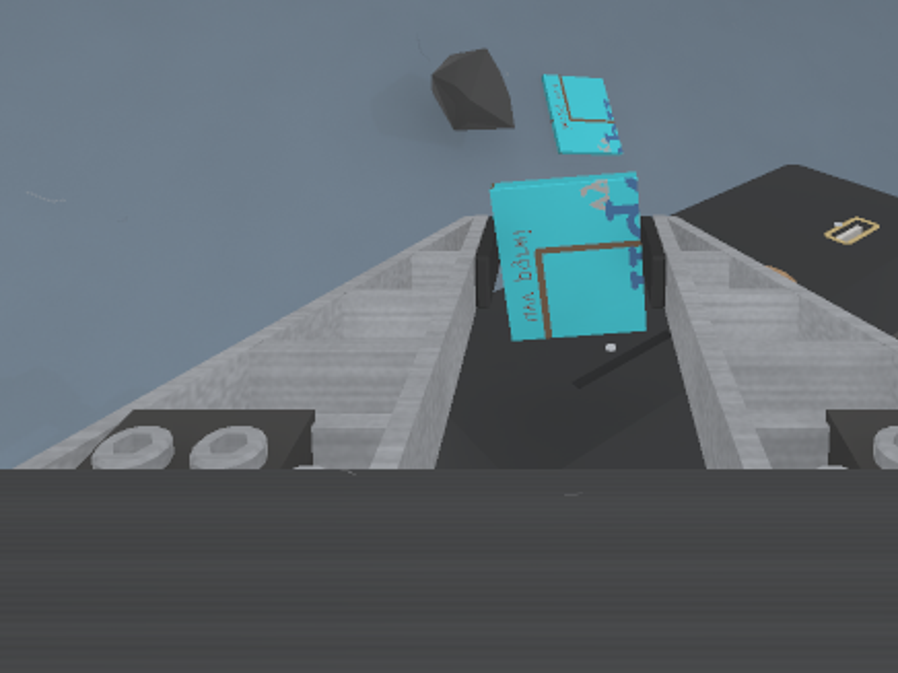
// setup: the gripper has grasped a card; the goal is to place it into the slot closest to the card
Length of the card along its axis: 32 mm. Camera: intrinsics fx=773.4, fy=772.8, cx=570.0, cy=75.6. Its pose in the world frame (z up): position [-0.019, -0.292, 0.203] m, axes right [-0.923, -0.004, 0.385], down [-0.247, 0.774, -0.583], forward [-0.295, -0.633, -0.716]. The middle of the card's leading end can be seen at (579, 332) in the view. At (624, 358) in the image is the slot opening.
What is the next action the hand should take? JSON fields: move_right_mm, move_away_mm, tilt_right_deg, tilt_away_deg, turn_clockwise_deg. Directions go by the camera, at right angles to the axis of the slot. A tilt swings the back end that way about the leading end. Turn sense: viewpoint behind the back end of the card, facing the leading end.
{"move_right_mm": 8.3, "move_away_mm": 6.2, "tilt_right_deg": 2, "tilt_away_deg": 8, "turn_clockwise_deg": -38}
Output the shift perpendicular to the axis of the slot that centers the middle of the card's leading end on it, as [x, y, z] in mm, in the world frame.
[-8.9, -5.2, 0.3]
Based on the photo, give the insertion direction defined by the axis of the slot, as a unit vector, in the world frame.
[-0.36, 0.57, -0.74]
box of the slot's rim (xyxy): [570, 330, 674, 389]
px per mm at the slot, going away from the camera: 3.3
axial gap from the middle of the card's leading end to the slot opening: 0.0101 m
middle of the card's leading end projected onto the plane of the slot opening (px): (581, 380)
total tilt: 8 degrees
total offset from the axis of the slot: 0.0103 m
